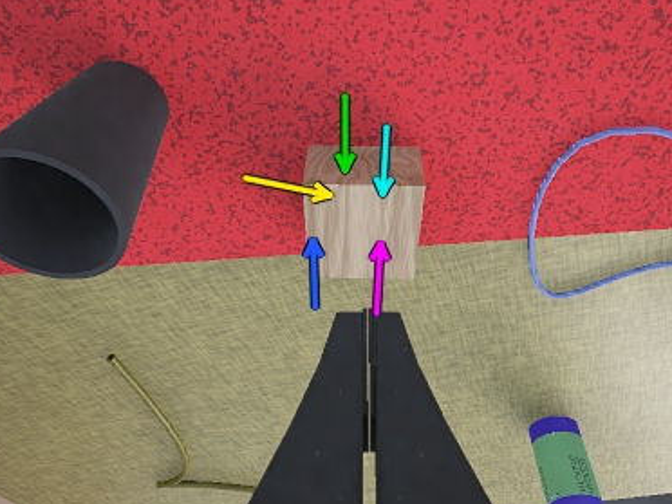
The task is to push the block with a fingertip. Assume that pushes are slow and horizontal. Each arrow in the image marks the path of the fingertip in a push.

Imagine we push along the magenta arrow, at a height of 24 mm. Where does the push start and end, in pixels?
From (376, 312) to (380, 243)

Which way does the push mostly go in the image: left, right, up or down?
up

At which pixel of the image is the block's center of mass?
(362, 213)

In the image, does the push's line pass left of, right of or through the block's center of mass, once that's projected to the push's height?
Right of it

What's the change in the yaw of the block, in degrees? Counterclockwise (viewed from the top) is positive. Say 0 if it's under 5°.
7
